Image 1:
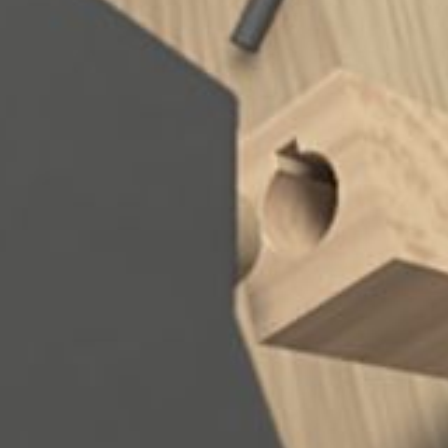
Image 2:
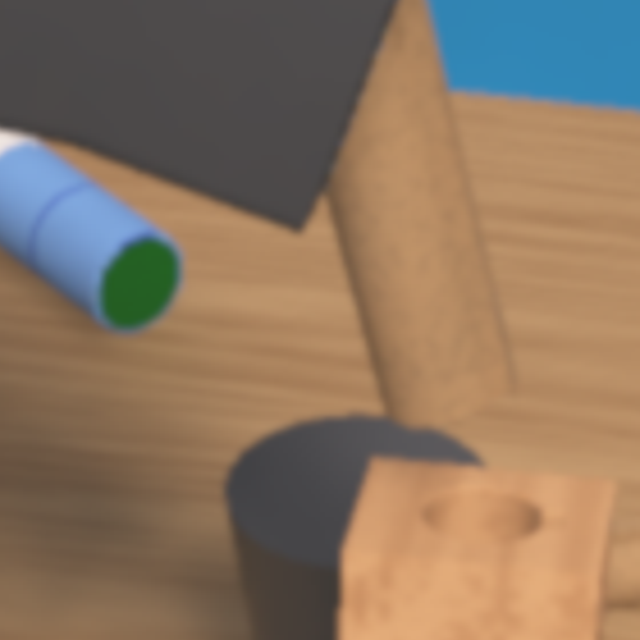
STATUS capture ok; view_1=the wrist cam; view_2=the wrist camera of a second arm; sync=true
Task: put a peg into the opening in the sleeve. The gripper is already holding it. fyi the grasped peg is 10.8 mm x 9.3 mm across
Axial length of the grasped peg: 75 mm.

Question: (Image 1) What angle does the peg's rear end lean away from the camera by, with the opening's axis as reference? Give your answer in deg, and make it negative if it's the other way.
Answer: -18.1
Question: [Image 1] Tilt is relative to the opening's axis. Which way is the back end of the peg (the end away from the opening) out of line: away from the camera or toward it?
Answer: Toward it
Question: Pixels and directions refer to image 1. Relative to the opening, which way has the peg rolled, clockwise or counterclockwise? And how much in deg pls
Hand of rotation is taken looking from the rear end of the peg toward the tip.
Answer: 2.1° clockwise
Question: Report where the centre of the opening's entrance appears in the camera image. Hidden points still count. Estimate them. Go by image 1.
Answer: (298, 203)
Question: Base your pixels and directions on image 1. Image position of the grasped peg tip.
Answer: (216, 239)
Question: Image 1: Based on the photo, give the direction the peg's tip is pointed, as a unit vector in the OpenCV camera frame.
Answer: [0.40, 0.23, 0.88]
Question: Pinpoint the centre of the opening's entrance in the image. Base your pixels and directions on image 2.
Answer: (483, 514)
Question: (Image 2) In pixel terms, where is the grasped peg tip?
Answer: (440, 394)
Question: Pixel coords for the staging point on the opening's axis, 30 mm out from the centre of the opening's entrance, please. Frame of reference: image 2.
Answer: (503, 153)
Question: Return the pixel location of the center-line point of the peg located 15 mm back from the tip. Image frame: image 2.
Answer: (399, 235)
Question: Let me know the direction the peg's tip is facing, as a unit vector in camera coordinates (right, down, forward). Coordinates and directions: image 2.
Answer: [0.20, 0.71, 0.68]
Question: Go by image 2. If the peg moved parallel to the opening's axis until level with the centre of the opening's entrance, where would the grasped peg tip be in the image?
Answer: (435, 493)
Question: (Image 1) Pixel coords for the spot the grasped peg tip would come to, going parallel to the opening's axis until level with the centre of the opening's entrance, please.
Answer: (285, 257)
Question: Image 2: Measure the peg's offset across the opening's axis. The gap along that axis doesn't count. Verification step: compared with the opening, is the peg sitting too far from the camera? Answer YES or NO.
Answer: YES
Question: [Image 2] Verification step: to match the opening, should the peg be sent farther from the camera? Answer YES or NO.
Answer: NO
